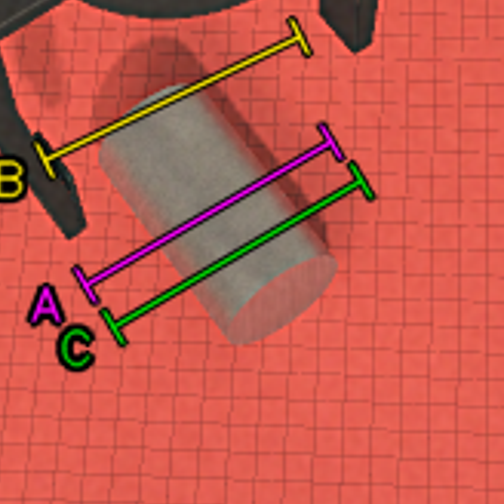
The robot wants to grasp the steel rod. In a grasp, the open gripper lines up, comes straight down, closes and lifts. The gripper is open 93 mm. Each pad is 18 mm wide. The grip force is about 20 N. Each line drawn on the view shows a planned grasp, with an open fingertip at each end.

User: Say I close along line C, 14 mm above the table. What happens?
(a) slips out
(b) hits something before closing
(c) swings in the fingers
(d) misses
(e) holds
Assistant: e
